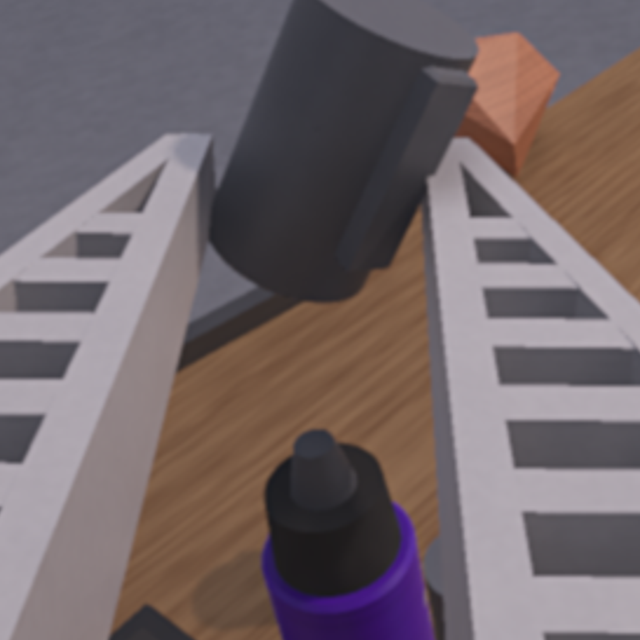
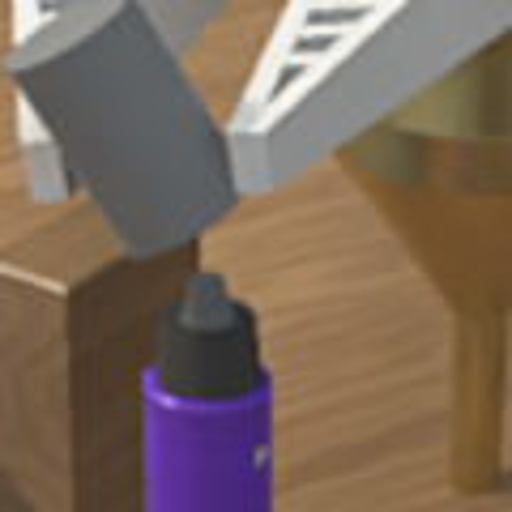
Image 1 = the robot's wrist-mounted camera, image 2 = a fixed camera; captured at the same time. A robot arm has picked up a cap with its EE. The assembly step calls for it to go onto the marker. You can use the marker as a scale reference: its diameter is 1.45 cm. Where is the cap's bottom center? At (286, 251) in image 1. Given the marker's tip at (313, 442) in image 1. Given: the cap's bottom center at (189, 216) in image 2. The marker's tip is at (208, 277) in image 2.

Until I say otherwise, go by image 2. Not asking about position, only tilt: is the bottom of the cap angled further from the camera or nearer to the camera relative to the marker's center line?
Nearer
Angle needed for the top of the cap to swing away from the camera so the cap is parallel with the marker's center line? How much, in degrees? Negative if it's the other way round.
-6
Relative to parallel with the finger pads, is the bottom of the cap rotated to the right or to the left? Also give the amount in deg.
Right, 22°
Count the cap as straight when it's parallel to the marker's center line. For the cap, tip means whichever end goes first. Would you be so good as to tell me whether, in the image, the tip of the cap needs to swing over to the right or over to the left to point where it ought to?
It needs to swing 31° over to the left.
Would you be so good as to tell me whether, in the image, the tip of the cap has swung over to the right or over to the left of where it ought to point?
It has swung 31° over to the right.
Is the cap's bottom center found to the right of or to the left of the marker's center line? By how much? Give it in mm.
Left, 2.3 mm
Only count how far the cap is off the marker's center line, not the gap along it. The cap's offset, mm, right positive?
-2.3 mm
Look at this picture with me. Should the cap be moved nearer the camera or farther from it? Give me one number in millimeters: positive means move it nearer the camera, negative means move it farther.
-13.3 mm
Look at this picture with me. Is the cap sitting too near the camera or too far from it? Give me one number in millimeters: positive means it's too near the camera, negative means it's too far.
+13.3 mm
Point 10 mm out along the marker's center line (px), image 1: (295, 367)
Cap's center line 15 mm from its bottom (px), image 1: (338, 133)
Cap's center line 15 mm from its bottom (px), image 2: (126, 119)
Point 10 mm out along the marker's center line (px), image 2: (207, 209)
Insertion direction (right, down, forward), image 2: [-0.04, 0.87, 0.50]
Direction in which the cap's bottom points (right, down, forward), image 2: [0.49, 0.78, 0.40]
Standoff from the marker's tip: 15.4 mm
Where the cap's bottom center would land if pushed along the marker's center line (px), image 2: (190, 324)
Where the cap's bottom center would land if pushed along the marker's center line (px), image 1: (311, 363)
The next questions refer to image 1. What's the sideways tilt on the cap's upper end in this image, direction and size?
Right, 31°
